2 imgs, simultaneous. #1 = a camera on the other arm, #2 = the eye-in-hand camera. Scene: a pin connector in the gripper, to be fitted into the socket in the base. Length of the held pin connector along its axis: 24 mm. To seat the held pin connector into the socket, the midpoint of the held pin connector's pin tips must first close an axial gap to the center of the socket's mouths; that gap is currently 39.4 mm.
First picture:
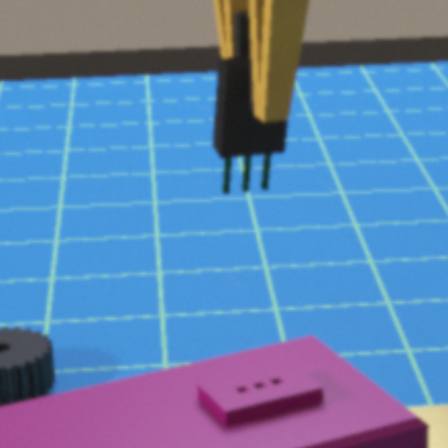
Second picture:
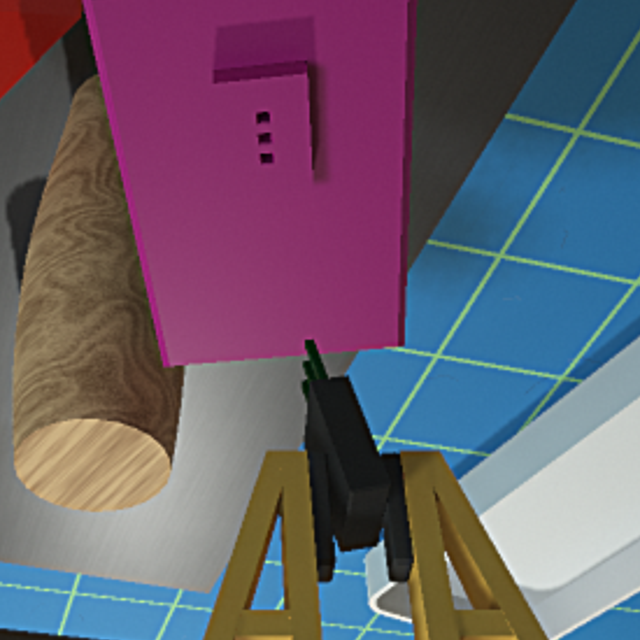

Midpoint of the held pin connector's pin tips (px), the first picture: (245, 190)
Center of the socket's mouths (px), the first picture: (259, 385)
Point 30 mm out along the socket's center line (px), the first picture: (255, 232)
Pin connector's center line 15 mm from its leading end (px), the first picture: (251, 111)
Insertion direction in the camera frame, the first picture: [0.02, 0.93, 0.37]
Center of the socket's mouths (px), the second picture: (265, 139)
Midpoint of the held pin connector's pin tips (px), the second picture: (307, 363)
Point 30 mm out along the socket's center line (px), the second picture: (274, 291)
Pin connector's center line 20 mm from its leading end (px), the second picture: (354, 490)
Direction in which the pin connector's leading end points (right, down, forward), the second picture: [-0.20, -0.77, 0.61]
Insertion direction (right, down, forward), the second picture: [0.00, -0.81, 0.59]
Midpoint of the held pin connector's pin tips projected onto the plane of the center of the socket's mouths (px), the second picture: (290, 156)
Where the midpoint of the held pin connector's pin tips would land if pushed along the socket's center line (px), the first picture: (251, 396)
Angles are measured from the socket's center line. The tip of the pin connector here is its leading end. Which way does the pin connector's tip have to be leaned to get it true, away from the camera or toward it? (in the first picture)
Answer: Toward
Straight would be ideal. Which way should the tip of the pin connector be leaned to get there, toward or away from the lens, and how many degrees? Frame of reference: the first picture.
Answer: Toward the lens, 10°
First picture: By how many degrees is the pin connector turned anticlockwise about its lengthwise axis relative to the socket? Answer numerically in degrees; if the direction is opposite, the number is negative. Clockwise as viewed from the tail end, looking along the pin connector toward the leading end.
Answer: -7
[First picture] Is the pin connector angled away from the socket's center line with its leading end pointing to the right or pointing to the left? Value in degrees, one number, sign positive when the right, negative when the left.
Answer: -6
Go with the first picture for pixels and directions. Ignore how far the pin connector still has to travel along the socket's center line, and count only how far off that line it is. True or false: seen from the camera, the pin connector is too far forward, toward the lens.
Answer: True
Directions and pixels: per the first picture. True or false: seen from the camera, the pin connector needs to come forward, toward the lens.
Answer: False
